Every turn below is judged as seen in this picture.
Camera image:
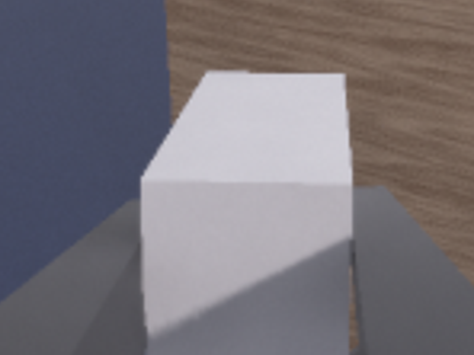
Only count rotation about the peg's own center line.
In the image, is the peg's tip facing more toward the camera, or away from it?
away
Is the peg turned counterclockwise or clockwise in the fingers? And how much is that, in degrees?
clockwise, 4 deg
